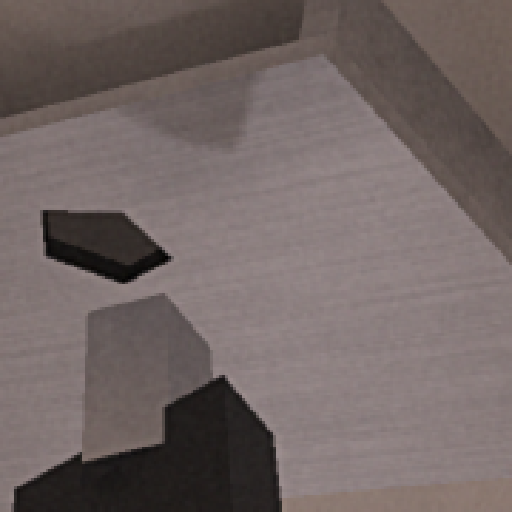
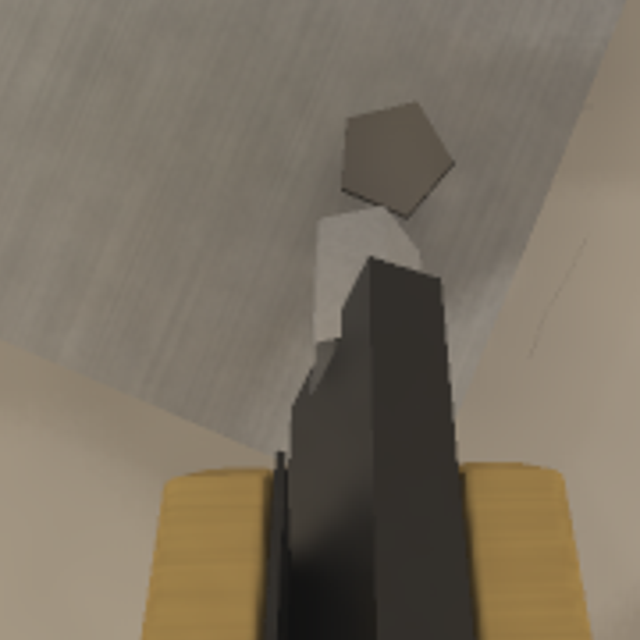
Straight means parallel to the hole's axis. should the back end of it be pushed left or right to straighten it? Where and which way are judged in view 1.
left
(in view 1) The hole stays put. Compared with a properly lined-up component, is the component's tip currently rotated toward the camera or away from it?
The tip is rotated 25° away from the camera.
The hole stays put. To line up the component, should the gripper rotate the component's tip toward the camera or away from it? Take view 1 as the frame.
Rotate the tip 25° toward the camera.
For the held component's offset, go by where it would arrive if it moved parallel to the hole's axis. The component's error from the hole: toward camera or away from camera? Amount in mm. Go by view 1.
Toward camera, 4.1 mm.
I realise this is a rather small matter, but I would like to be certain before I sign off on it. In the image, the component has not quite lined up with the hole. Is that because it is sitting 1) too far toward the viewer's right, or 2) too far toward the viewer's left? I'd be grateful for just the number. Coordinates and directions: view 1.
1
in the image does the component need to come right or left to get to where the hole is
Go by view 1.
left
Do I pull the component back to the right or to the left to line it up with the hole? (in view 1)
left
